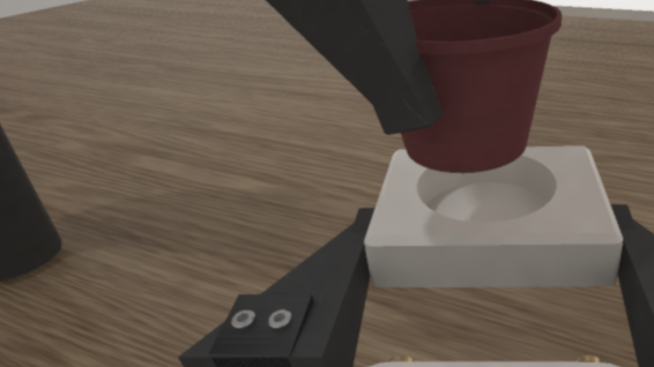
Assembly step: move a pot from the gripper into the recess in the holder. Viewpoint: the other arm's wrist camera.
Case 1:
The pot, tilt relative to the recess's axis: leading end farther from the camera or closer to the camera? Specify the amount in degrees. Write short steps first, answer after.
Leading end at x=466, y=143
20 mm back along its center line: x=462, y=61
If it were straight, that would be at x=462, y=61
The difference has a component of 0.0 px closer to the camera
At about 1.4 px/mm, that's 0.0 / 1.4 = 0.0 mm
Its rear end leans asin(0.0 / 20) = 0° that way
=> 0 degrees

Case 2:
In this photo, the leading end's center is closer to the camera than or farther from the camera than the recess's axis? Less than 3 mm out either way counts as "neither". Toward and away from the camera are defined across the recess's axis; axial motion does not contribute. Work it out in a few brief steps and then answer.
Leading end at x=466, y=143, recess at x=486, y=182
Gap along the axis ≈ 22.6 mm
Pushed straight in, it lands at x=469, y=220
Its miss has a component of 37.6 px closer to the camera
Scale that way ≈ 1.92 px/mm
Offset = 37.6 / 1.92 = 19.6 mm
=> closer

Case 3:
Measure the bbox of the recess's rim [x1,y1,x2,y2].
[416, 150, 556, 222]

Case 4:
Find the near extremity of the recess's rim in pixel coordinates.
x=488, y=222

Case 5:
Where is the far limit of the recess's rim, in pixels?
x=484, y=150
